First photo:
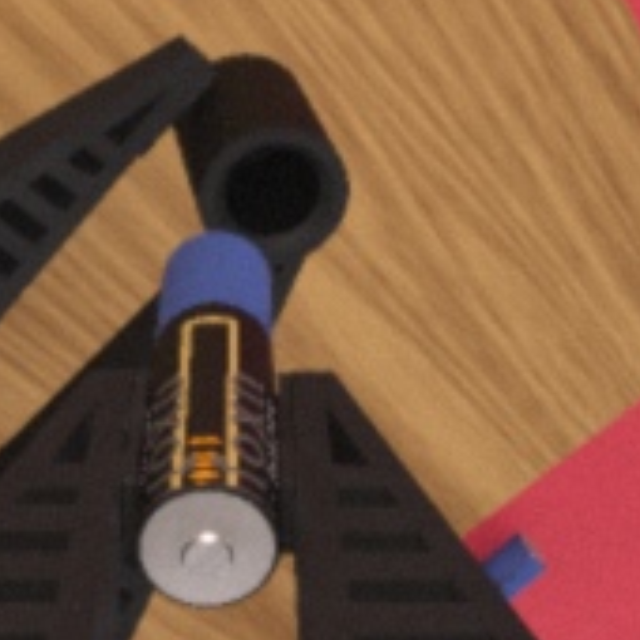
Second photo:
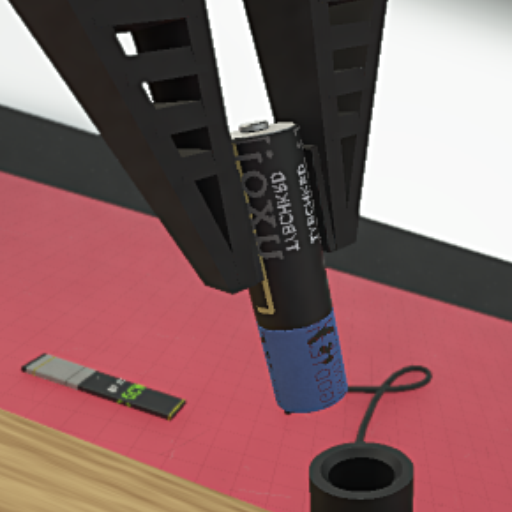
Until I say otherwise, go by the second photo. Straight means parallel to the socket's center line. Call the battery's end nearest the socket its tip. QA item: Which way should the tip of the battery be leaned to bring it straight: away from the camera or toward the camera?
The tip should be leaned 6° toward the camera.

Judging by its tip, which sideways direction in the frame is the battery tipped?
Right

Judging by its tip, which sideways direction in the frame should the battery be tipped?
Left

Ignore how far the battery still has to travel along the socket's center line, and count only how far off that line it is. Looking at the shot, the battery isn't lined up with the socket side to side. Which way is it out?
Left

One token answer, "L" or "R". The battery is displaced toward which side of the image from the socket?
L

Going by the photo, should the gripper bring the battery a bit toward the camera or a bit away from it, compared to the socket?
A bit away from the camera, 7.6 mm.

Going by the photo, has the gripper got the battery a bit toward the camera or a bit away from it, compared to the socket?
A bit toward the camera, 7.6 mm.

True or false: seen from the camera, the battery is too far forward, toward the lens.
True
